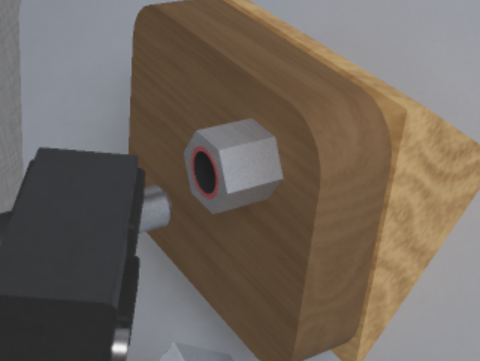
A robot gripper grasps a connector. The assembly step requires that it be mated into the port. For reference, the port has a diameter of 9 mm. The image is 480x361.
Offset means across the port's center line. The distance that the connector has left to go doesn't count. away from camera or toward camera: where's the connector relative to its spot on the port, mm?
away from camera, 2.5 mm

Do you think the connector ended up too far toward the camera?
No

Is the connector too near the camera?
No

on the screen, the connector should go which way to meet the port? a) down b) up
b

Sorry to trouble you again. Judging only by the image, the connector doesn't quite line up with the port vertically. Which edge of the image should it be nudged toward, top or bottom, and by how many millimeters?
Top, 4.1 mm

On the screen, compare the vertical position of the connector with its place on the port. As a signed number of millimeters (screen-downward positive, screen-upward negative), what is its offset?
+4.1 mm
